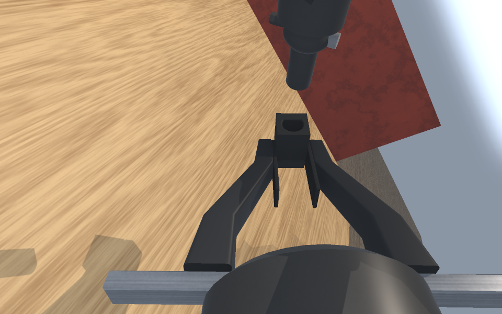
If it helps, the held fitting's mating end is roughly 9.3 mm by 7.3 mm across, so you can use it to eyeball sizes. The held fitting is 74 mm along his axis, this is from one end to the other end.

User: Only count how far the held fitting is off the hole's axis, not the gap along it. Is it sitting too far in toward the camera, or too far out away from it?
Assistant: Too far in toward the camera

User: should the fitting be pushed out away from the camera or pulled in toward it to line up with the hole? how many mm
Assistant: pushed out away from the camera, 4.4 mm

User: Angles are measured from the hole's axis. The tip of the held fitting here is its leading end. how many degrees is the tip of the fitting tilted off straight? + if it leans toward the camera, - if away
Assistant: -9°

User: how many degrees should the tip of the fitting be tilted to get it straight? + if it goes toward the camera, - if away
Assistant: +9°

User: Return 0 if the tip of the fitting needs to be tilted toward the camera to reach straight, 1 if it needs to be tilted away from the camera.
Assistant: 0

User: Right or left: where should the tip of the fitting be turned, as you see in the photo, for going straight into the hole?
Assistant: right

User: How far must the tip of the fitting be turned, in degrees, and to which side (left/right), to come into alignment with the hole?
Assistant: 2 degrees, right

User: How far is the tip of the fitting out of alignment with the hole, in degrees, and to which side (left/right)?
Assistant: 2 degrees, left

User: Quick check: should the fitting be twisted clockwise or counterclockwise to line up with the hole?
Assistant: counterclockwise

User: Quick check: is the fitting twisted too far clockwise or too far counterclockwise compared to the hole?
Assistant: clockwise

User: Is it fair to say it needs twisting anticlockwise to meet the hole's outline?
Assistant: Yes
